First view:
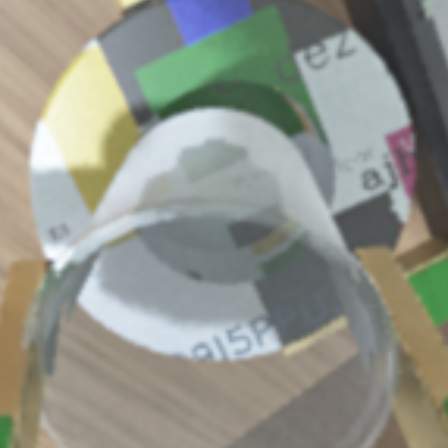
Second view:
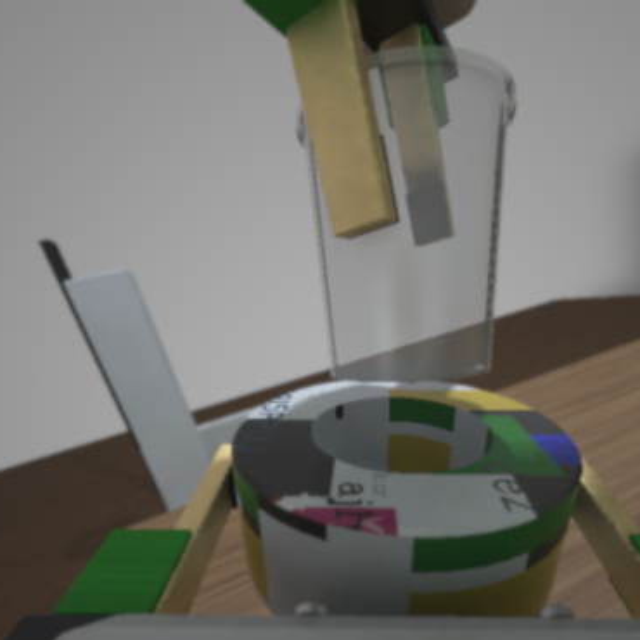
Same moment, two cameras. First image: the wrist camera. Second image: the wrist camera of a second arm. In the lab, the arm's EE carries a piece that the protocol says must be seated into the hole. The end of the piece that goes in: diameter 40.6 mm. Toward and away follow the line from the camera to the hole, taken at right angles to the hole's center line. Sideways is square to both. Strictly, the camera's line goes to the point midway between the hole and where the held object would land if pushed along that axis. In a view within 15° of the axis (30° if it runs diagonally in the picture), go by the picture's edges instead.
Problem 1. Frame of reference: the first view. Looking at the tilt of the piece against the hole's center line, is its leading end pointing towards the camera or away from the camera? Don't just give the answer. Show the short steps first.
Leading end at [213, 205]
50 mm back along its center line: [206, 342]
If it were straight, that would be at [256, 303]
The difference has a component of 16.8 px away from the camera
At about 6.57 px/mm, that's 16.8 / 6.57 = 2.6 mm
Its tail end leans asin(2.6 / 50) = 3° that way, so its leading end points towards the camera
Answer: Towards

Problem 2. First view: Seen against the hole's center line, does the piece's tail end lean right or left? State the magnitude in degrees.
Left, 10 degrees
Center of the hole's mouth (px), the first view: [231, 187]
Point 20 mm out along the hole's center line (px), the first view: [245, 211]
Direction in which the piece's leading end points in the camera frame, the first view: [0.10, -0.41, 0.91]
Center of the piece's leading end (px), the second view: [408, 371]
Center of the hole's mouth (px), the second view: [400, 427]
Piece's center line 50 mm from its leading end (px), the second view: [403, 159]
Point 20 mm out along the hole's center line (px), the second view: [404, 352]
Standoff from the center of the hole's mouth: 13.7 mm
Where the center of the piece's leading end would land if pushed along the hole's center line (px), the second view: [406, 419]
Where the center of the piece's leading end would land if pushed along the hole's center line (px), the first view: [206, 188]
